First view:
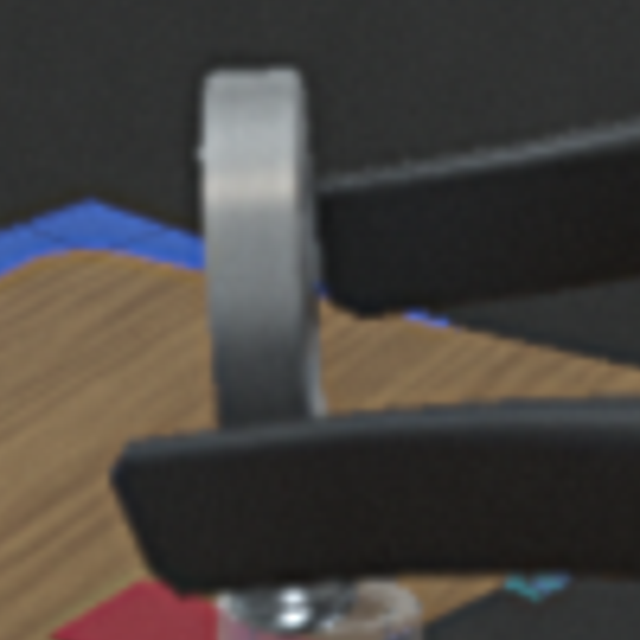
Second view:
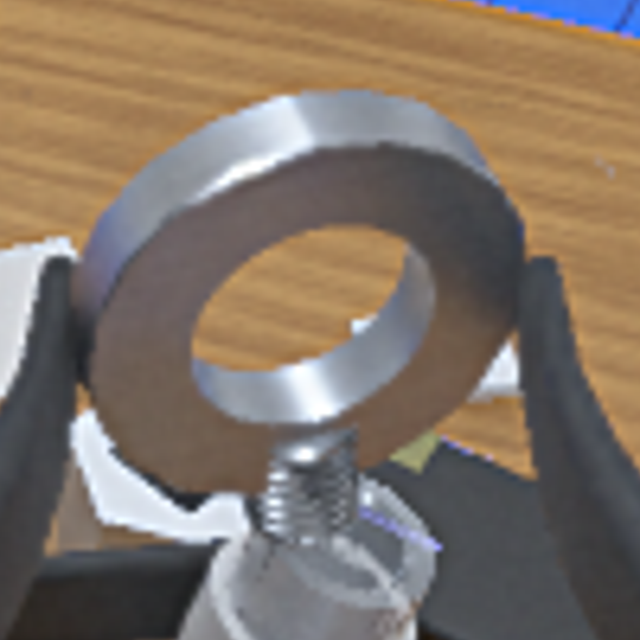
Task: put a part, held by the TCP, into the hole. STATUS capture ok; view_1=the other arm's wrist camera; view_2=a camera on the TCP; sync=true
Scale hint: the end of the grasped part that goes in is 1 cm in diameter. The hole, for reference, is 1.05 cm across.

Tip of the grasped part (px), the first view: [293, 599]
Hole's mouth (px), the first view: [319, 603]
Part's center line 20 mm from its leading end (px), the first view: [273, 366]
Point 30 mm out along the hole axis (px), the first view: [319, 207]
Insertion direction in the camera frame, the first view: [0.00, 0.97, 0.25]
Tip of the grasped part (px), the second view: [300, 505]
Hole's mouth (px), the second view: [349, 535]
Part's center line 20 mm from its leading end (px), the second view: [300, 326]
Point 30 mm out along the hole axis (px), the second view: [486, 267]
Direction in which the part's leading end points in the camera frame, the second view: [0.01, 0.80, 0.61]
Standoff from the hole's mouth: 1.6 mm
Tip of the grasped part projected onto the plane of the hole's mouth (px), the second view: [294, 518]
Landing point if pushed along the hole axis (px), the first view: [293, 620]
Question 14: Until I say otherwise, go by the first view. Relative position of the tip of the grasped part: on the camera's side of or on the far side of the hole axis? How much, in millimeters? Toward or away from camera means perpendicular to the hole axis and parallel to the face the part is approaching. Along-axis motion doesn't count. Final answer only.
4.4 mm to the camera's side
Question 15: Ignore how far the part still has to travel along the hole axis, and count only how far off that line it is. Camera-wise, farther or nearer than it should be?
Nearer
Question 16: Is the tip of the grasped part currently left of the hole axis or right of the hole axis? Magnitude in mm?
2.0 mm left
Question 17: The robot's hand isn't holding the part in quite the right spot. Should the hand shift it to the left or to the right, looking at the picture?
It should shift it to the right.
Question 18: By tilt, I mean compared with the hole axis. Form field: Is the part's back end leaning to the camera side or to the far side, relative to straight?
The back end leans 20° to the camera side.
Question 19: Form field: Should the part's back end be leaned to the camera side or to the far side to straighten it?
The back end should be leaned 20° to the far side.
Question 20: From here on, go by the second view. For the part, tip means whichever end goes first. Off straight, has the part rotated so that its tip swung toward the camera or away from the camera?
Away from the camera
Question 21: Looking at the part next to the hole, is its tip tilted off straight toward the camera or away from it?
Its tip is tilted off away from the camera.
